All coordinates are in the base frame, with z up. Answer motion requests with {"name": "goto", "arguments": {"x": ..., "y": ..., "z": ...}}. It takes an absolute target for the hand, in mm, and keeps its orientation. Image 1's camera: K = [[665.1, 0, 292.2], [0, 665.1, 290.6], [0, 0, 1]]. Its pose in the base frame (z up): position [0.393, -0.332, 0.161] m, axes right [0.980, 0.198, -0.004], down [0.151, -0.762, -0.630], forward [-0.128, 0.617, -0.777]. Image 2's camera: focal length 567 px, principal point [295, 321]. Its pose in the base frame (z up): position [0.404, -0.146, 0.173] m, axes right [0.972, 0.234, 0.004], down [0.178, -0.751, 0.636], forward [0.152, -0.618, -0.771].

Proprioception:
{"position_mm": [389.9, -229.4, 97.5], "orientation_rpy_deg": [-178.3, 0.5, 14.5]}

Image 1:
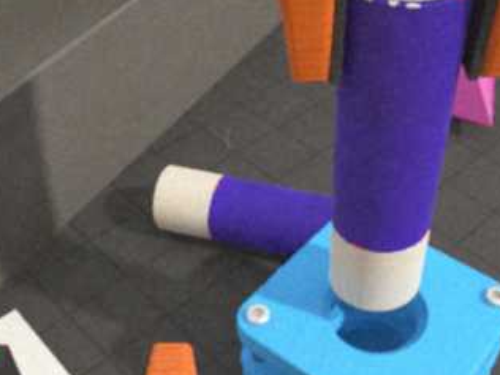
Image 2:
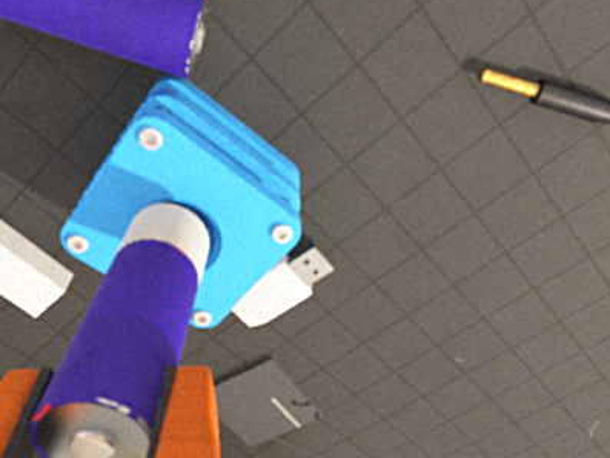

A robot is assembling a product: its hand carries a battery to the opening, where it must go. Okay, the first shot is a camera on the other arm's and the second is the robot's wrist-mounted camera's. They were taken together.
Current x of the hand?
389.9 mm
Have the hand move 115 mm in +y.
{"name": "goto", "arguments": {"x": 389.9, "y": -114.4, "z": 97.5}}
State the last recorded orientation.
[-178.3, 0.5, 14.5]
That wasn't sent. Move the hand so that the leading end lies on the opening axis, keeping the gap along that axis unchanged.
{"name": "goto", "arguments": {"x": 391.1, "y": -233.6, "z": 97.5}}
